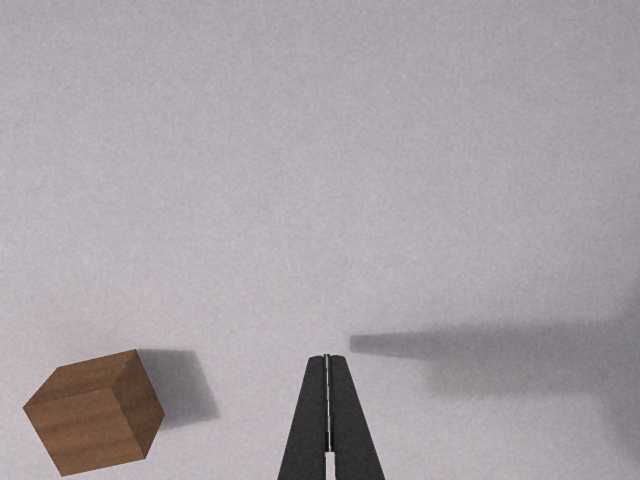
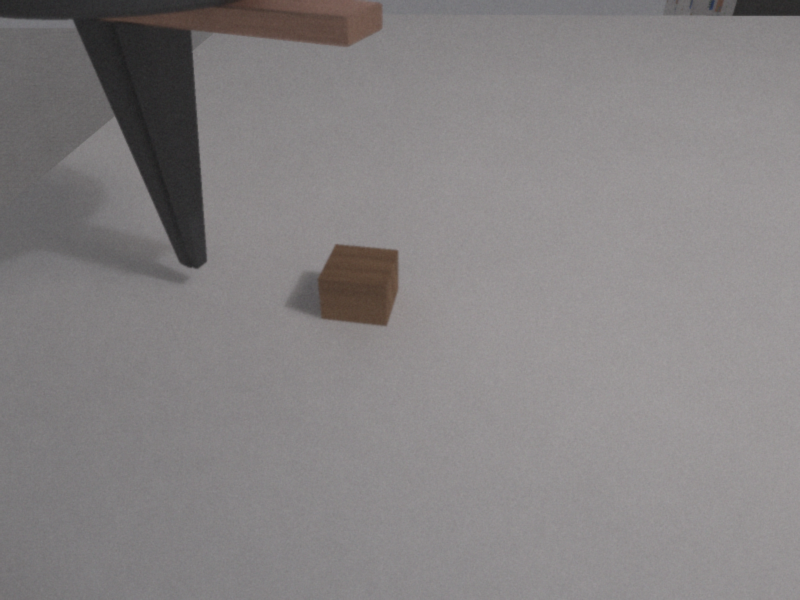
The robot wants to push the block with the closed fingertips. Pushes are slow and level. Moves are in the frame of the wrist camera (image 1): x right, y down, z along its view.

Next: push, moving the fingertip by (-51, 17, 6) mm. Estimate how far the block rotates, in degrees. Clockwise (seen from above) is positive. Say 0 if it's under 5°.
25

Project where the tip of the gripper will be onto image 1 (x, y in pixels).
(117, 425)

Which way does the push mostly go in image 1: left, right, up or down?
left

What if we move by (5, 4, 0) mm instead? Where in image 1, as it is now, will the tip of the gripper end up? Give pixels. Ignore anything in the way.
(346, 379)

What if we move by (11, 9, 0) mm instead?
(373, 402)

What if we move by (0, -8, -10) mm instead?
(327, 337)

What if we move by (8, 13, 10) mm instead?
(359, 405)
